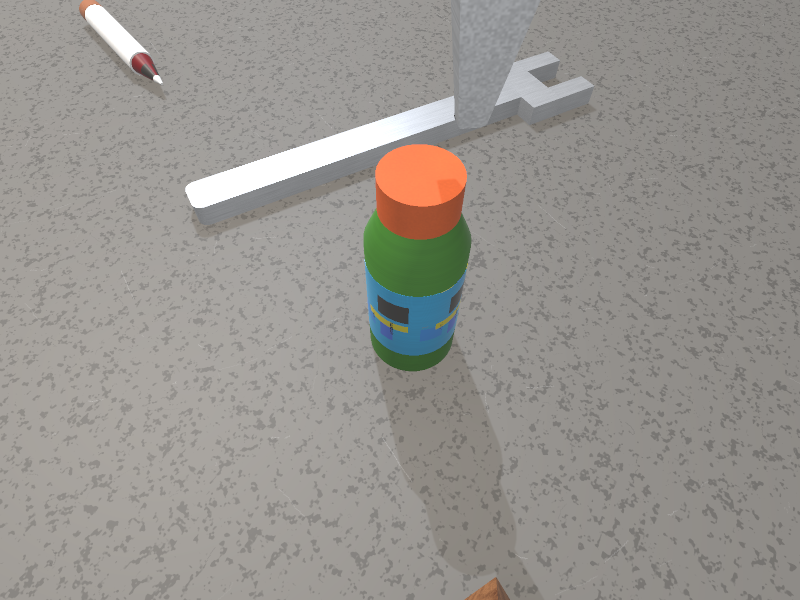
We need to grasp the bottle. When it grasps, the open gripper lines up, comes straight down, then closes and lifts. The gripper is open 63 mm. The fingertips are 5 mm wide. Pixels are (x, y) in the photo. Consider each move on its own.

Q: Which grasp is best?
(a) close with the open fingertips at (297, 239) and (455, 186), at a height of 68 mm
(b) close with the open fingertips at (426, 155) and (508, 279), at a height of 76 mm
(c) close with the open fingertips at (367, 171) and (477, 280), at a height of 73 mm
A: (c)
